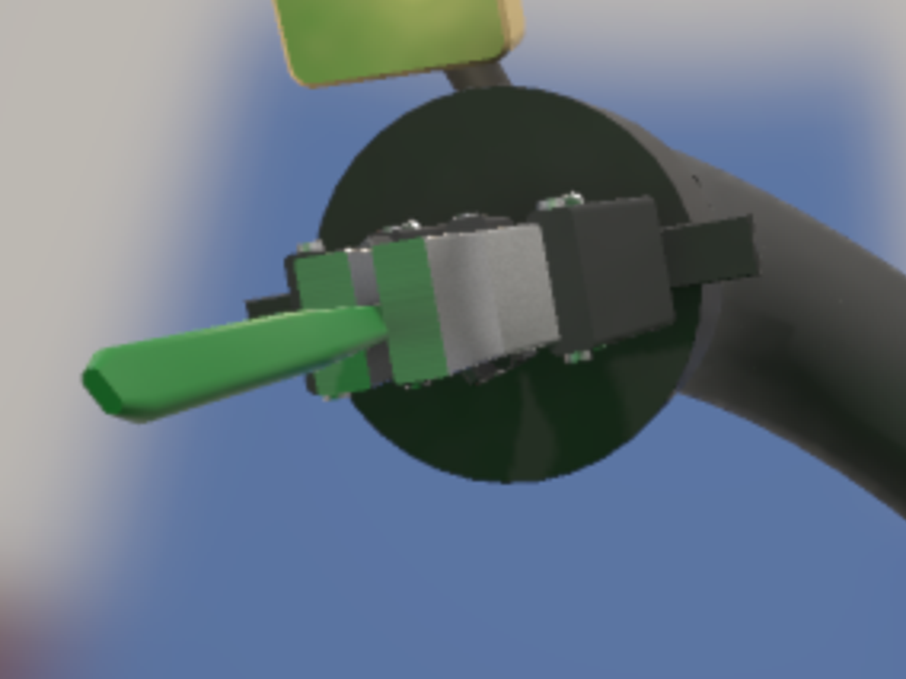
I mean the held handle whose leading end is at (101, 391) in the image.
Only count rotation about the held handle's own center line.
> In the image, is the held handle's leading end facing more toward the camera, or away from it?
Toward
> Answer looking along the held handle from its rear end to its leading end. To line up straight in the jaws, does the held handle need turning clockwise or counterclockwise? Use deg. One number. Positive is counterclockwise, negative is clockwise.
30.0
